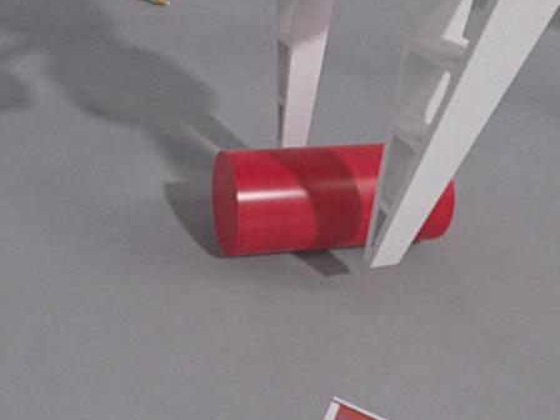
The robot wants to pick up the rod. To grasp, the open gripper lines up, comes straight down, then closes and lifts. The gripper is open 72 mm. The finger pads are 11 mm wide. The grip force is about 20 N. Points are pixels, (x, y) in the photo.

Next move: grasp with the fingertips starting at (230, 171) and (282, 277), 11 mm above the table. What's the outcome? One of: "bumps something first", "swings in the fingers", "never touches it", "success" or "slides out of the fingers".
success
